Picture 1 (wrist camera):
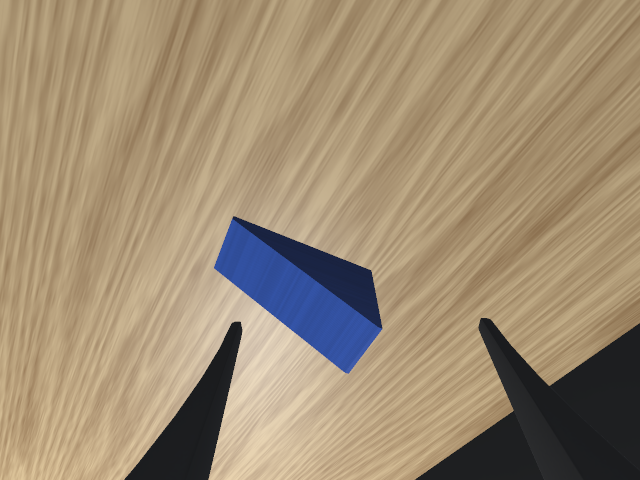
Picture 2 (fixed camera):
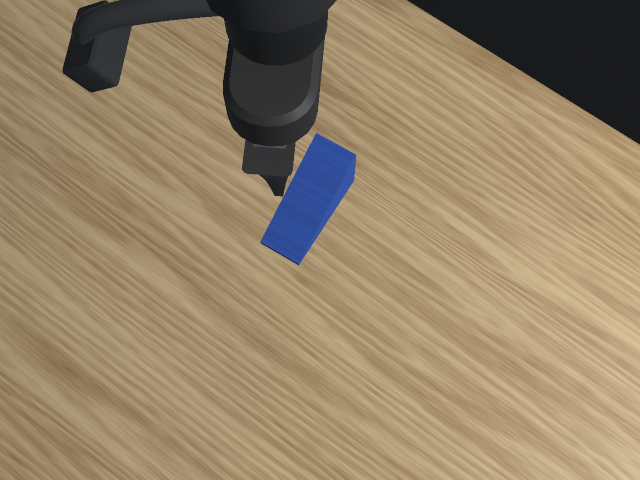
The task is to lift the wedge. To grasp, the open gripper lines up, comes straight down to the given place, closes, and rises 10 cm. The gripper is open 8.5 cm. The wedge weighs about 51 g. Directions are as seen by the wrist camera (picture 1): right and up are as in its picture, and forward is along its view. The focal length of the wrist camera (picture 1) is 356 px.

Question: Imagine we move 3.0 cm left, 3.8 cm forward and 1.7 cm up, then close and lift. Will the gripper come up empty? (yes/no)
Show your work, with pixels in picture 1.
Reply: Open fingertips: (195, 269) and (378, 266)
Their height above the table: 1.9 cm
Way in: clear.
The fingers overlap it by 0.8 cm from their tips.
They meet a corner or a slope.
That's too steep for friction to hold.
Answer: yes
